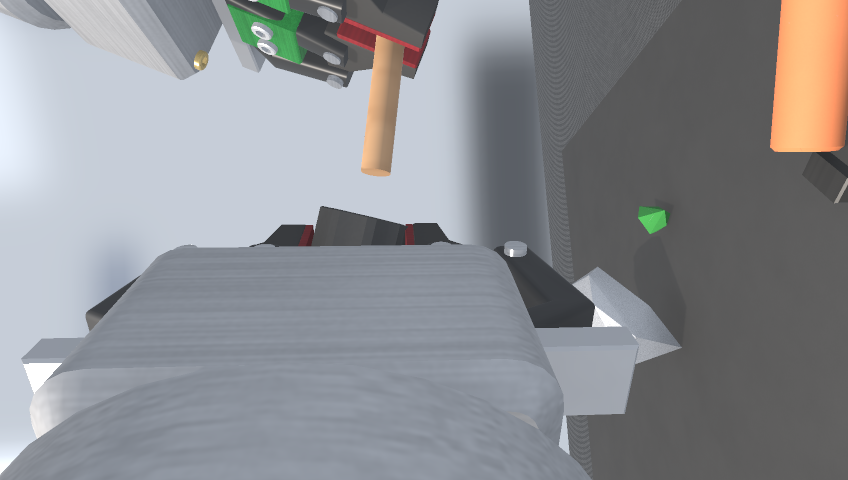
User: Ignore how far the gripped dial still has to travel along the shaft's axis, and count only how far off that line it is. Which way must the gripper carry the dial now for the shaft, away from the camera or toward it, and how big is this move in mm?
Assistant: Toward the camera, 4 mm.
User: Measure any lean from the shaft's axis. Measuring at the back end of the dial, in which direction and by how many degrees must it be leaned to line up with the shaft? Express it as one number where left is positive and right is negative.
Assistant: -7°
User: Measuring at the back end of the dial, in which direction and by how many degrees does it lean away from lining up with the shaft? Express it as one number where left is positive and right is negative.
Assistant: +7°
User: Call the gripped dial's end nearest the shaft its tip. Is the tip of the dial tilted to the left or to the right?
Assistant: The tip is tilted to the right.
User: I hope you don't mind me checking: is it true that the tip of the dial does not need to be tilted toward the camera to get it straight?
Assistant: Yes
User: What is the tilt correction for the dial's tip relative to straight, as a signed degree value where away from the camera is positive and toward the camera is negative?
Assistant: +8°
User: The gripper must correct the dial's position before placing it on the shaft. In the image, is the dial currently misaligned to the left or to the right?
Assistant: To the left
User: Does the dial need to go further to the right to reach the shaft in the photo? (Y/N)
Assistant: Y
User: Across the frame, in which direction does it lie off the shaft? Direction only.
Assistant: left
